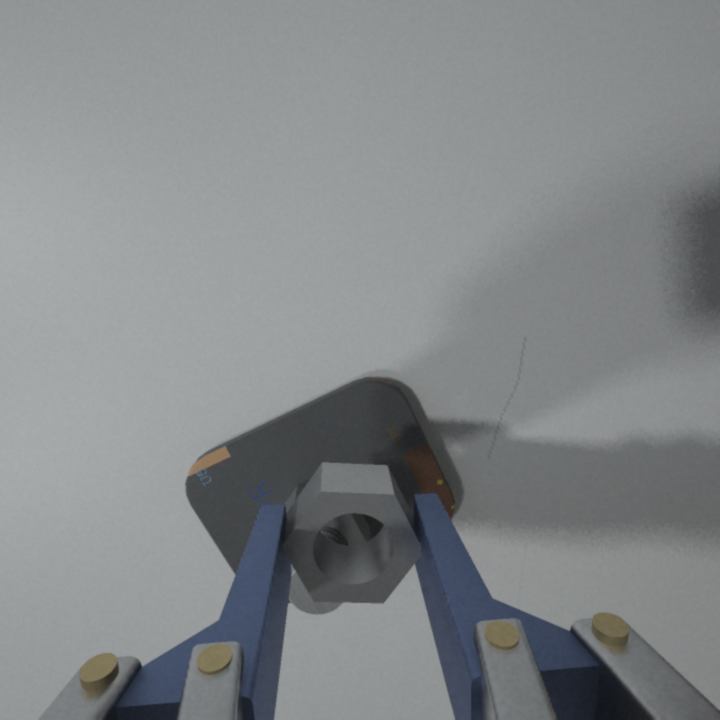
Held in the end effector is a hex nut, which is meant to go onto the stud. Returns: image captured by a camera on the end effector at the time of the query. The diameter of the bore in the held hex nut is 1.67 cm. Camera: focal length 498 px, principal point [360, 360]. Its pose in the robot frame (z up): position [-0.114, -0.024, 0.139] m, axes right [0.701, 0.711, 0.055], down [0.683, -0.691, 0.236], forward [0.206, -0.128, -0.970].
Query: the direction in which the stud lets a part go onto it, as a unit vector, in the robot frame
[0.00, 0.00, -1.00]

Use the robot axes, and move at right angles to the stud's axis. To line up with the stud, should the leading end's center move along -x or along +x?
+x

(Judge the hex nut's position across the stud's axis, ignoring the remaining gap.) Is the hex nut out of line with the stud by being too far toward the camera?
Yes

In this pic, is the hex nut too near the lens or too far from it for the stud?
Too near

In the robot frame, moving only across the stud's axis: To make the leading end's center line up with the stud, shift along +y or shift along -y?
-y

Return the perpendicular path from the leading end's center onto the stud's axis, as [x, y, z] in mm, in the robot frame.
[9.2, -20.5, 0.0]

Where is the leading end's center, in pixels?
[350, 514]

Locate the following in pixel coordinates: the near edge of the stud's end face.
[317, 563]

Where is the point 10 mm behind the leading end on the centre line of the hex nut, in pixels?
[352, 539]

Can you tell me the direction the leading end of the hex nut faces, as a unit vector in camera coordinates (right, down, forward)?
[-0.05, -0.24, 0.97]

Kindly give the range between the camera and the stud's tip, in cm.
13.4 cm

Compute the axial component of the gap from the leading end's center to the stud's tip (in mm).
1.3 mm

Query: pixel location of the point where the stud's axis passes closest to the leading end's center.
[317, 592]

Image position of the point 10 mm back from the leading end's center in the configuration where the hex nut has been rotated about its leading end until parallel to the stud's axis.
[352, 539]

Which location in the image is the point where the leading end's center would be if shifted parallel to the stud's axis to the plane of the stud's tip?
[350, 511]
